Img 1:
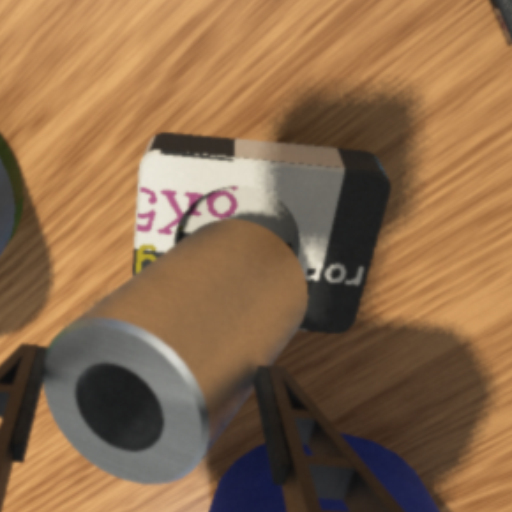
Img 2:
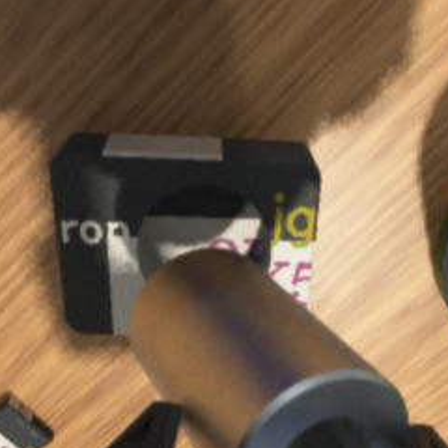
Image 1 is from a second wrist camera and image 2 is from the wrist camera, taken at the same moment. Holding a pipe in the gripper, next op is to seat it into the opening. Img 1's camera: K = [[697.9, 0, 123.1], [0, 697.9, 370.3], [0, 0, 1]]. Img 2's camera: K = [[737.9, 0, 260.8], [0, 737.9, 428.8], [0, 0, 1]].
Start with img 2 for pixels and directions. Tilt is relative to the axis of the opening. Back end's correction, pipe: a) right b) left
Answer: b
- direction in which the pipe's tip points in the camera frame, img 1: [0.49, -0.46, 0.74]
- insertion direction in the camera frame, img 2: [-0.06, -0.56, 0.83]
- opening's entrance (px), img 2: (204, 253)

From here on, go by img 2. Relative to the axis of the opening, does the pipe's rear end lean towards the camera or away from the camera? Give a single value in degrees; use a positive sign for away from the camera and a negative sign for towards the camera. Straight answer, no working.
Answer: 0

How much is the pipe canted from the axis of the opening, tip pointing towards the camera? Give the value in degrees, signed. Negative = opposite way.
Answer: 0
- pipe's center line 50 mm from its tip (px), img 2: (303, 437)
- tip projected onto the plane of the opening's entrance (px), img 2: (204, 265)
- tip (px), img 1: (236, 289)

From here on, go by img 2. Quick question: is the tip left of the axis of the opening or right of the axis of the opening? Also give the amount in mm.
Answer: 0 mm

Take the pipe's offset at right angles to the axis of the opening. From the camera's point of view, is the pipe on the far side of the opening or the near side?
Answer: The far side

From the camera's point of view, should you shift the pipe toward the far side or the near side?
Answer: The near side
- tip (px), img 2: (204, 321)
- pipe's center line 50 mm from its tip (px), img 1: (139, 386)
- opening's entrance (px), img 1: (235, 246)
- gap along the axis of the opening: 34 mm
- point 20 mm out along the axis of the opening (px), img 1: (234, 276)
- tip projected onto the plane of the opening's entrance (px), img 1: (237, 235)
